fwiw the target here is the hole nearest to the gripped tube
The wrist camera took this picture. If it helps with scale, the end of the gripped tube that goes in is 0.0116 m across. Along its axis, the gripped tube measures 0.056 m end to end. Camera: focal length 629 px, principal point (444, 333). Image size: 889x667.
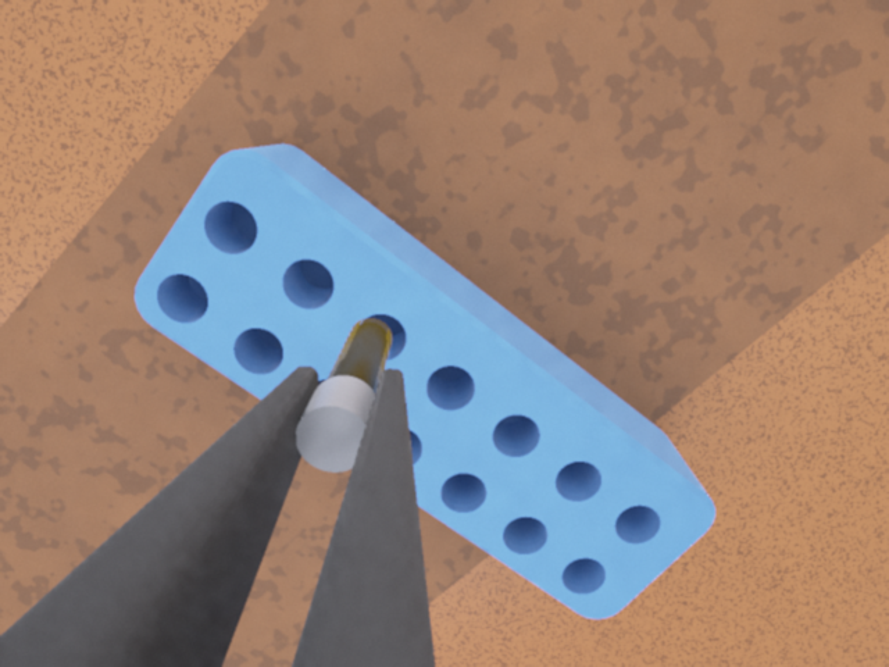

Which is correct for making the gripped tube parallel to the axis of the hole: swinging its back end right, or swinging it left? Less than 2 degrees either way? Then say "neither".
neither

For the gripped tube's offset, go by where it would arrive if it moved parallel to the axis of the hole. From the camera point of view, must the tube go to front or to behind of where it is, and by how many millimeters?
To behind, 7.3 mm

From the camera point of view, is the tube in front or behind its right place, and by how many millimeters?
In front, 7.3 mm

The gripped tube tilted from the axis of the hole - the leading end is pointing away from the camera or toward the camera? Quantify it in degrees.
toward, 1 degree
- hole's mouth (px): (381, 337)
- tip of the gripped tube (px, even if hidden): (371, 337)
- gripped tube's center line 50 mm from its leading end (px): (338, 423)
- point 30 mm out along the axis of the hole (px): (370, 374)
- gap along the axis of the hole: 22.3 mm
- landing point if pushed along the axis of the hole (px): (379, 313)
